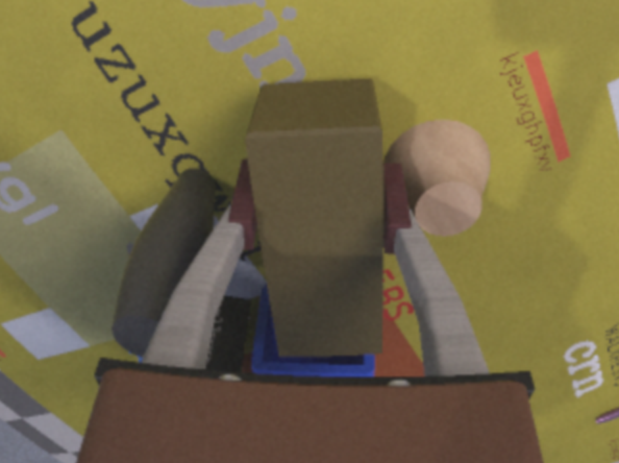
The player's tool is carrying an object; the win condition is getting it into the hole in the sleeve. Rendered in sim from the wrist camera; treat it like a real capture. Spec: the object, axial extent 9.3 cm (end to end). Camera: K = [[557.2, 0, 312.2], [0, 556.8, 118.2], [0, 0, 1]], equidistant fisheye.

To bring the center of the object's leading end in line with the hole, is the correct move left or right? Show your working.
Tip at (331, 321), hole at (314, 326)
Gap along the axis ≈ 2.5 mm
Pushed straight in, it lands at (330, 325)
Its miss has a component of 16.2 px right
Scale that way ≈ 2.55 px/mm
Offset = 16.2 / 2.55 = 6.4 mm
Answer: Left

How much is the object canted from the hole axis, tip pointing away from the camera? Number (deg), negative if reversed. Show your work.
If it were straight, the object would be seen about 41° from end-on
It's seen about 44° from end-on
Its back end leans 44 - 41 = 3° away from the camera, so its tip points towards the camera
Answer: -3

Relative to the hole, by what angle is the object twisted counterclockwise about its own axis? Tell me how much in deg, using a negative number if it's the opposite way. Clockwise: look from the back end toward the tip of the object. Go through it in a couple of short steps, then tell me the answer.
Across its tip, its midline runs from (286, 322) to (376, 319)
Matched to the hole, that would run from (286, 322) to (376, 319)
So it's rolled about 0°
Answer: 0

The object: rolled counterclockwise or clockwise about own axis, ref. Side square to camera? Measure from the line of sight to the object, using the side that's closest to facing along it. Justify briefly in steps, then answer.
Across its tip, its midline runs from (286, 322) to (376, 319)
Square to the camera, that would run from (286, 324) to (376, 317)
So it's rolled about 3° clockwise
Answer: Clockwise

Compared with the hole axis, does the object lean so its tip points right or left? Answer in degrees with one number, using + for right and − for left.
+5

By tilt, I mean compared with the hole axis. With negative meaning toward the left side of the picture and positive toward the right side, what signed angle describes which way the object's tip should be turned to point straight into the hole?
-5°

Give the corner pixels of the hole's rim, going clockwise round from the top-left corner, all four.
(270, 290), (361, 293), (364, 365), (262, 361)

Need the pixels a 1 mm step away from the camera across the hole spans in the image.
1.9

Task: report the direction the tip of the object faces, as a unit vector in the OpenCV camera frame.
[0.07, 0.90, 0.43]

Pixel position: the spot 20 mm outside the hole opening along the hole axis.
(315, 291)

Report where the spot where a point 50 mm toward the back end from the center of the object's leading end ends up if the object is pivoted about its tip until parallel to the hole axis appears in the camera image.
(336, 224)
